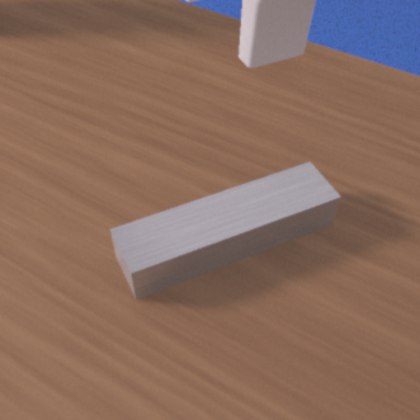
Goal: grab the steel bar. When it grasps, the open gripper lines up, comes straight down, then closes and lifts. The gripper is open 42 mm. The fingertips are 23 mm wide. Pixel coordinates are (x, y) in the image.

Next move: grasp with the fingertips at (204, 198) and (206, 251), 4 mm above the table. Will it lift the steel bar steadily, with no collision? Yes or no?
No
